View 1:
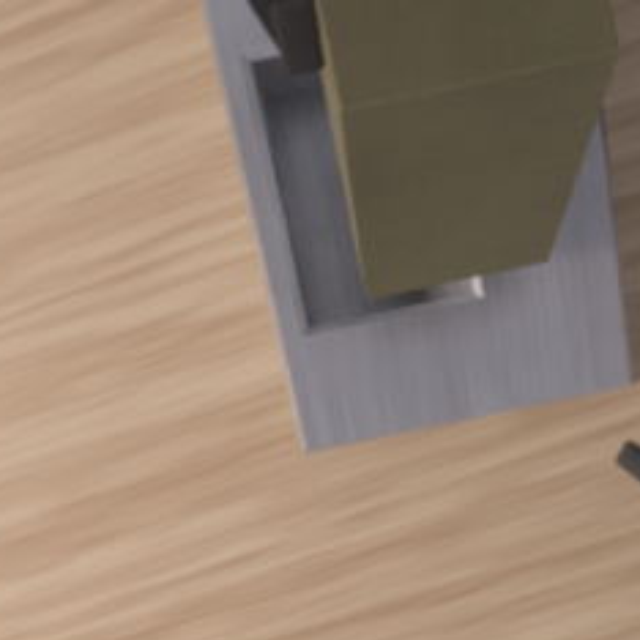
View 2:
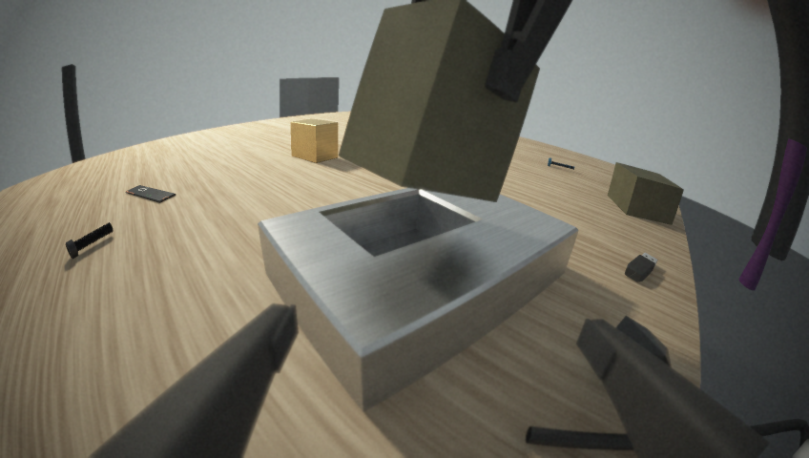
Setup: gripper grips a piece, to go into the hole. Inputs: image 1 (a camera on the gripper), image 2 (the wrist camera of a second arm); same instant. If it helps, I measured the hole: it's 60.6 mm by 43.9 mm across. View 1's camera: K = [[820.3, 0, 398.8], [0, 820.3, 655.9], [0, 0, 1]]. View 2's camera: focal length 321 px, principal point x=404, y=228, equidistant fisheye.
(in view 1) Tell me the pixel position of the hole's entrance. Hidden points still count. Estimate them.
x=366, y=179
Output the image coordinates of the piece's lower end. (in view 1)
x=431, y=153
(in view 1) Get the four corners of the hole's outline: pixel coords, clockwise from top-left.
x=248, y=58, x=430, y=17, x=474, y=291, x=307, y=327
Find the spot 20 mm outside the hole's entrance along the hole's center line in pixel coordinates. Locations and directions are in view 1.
x=364, y=155
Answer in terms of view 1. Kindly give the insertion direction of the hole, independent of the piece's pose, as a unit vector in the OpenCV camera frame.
[-0.02, -0.29, 0.96]
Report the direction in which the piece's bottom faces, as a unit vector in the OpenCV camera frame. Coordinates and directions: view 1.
[0.02, -0.01, 1.00]
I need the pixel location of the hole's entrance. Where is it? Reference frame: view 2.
x=401, y=215
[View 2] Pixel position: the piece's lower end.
x=421, y=179
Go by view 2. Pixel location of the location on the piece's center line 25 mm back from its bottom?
x=439, y=121
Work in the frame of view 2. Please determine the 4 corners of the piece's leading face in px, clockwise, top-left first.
x=338, y=156, x=433, y=175, x=496, y=202, x=400, y=186
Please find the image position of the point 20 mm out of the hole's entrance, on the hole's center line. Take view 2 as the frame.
x=404, y=175
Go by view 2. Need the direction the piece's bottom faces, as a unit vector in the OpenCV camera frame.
[-0.29, 0.92, 0.28]
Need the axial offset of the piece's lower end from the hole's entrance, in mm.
22.7
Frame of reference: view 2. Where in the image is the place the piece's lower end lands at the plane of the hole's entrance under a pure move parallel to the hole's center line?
x=416, y=228
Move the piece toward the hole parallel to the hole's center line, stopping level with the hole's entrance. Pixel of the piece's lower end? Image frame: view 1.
x=426, y=181
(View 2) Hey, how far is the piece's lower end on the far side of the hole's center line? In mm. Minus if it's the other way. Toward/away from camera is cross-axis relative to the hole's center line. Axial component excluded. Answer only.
-13.0
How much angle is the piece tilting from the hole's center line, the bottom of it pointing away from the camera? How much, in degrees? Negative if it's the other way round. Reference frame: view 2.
-10
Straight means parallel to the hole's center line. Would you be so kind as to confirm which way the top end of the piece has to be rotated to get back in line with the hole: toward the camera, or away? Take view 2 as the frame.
Toward
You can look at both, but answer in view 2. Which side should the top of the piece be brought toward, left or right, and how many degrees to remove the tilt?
Left, 13°
